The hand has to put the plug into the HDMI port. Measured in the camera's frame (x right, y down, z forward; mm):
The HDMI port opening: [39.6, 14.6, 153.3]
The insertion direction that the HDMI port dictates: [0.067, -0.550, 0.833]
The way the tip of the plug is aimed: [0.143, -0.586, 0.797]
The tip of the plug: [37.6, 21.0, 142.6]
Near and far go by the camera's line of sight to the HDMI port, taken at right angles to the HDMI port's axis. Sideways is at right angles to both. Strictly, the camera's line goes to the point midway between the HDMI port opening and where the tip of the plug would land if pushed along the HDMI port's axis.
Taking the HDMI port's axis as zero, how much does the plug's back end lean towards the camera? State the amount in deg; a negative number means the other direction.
-1

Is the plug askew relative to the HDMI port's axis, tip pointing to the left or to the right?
Right

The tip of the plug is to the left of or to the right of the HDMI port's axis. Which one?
Left

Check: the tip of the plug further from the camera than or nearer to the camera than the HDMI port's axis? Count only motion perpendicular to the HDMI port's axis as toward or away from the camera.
Nearer
